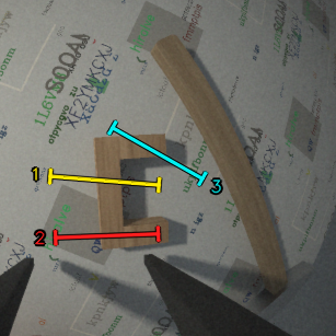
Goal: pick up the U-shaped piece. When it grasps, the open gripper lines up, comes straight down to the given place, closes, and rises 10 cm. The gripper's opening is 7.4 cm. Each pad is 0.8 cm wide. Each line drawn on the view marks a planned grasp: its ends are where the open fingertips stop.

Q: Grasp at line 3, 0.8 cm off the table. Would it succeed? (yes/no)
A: no
